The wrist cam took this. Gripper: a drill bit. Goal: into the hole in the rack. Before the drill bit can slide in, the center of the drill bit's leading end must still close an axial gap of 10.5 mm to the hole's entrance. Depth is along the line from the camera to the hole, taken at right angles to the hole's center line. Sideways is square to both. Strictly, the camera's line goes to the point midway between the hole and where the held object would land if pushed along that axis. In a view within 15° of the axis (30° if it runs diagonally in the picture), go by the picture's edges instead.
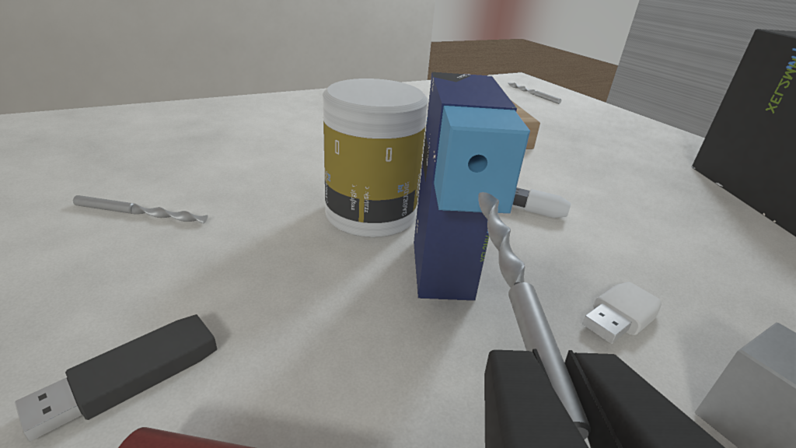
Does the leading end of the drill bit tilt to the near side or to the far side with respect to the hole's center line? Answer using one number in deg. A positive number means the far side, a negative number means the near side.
-1
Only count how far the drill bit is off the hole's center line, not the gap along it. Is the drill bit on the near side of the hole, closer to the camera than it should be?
No
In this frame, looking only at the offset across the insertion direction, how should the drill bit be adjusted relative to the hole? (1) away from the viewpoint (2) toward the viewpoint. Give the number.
2
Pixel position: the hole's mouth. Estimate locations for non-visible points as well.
(477,163)
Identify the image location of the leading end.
(487,197)
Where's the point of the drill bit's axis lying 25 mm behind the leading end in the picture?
(508,256)
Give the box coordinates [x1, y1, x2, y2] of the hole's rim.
[467, 154, 487, 172]
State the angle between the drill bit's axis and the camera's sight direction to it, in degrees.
32
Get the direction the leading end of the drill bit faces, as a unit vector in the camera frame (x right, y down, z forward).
[-0.01, -0.56, 0.83]
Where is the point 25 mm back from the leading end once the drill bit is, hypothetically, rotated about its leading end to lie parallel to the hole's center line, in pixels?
(508,254)
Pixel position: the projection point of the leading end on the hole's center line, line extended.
(484,180)
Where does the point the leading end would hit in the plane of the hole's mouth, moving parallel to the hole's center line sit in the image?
(480,179)
